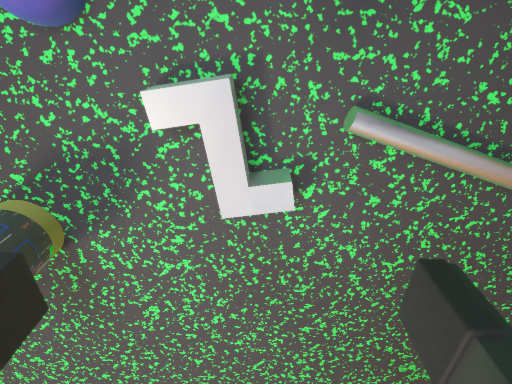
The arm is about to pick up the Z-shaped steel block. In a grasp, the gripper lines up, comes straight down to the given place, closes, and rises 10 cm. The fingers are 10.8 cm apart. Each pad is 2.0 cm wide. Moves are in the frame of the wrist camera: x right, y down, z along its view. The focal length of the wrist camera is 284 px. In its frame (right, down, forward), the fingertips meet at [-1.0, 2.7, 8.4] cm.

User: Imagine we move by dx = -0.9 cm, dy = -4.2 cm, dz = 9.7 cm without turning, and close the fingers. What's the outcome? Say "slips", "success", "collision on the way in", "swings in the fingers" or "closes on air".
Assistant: closes on air
